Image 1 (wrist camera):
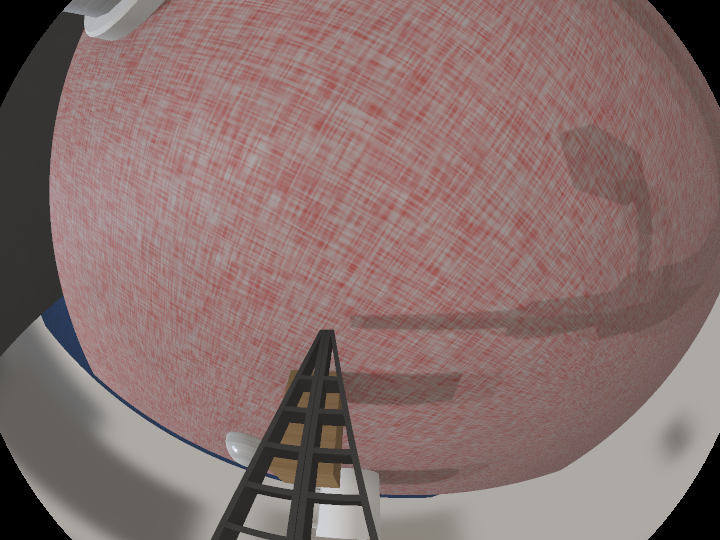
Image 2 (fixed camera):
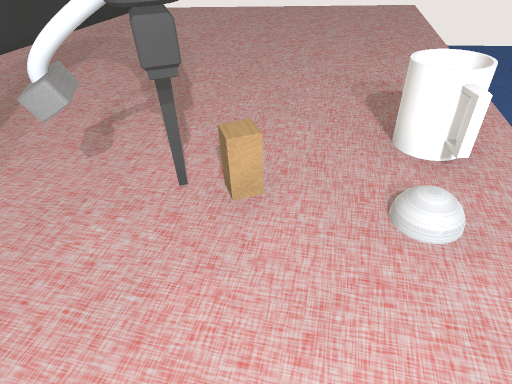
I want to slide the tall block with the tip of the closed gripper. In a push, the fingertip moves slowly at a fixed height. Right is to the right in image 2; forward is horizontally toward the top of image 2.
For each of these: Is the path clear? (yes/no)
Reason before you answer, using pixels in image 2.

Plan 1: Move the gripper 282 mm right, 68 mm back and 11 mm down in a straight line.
Path of the gripper's tip: (183, 183) to (504, 228)
Height above the table: 12 mm to 1 mm
After 45 mm, a finger hits the tall block at (225, 136).
Answer: no
